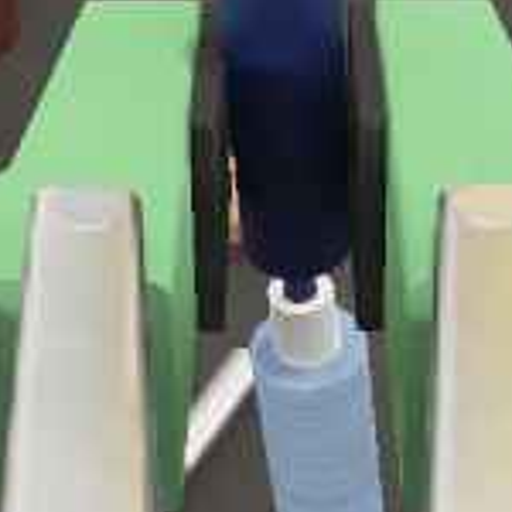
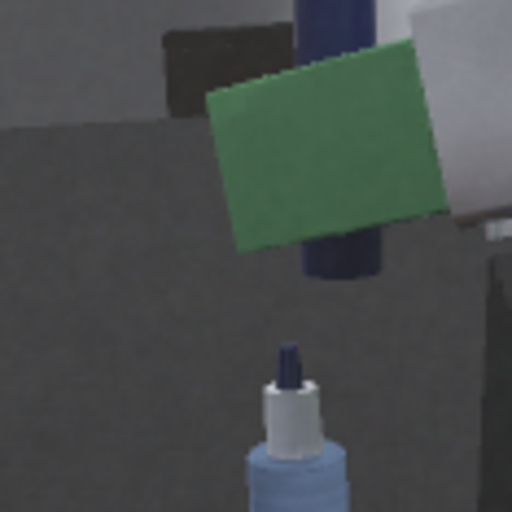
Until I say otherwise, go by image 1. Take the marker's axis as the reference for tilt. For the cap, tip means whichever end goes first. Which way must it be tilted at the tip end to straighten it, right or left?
right

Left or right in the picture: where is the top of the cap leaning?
Right

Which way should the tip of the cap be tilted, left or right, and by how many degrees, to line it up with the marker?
Right, 2 degrees

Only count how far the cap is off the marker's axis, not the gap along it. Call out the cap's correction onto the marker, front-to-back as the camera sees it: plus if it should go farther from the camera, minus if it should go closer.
+7.8 mm
